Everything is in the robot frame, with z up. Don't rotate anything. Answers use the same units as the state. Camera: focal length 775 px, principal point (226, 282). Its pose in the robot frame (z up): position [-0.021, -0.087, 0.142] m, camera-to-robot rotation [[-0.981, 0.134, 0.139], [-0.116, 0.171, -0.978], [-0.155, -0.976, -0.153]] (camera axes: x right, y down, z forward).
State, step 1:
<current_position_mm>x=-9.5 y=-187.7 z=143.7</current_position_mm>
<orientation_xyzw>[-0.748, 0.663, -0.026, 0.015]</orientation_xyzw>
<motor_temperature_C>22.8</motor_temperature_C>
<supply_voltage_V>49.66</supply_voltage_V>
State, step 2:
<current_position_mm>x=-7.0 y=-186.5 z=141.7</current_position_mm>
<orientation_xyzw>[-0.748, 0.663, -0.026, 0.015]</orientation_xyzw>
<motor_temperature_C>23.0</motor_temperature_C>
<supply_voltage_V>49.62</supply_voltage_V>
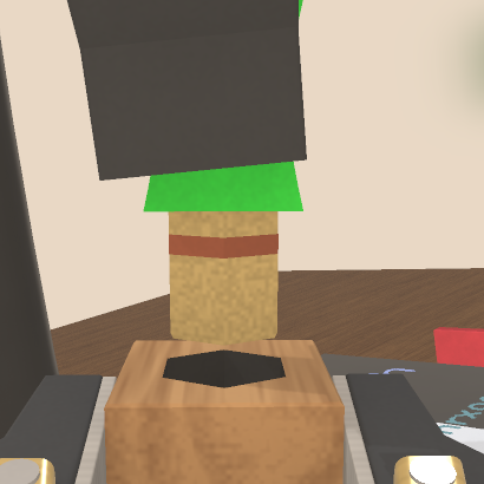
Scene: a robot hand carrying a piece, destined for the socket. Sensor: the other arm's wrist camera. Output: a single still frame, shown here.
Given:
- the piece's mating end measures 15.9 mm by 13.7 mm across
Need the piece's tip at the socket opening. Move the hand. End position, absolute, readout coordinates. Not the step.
x=-6.2 y=-186.5 z=136.8
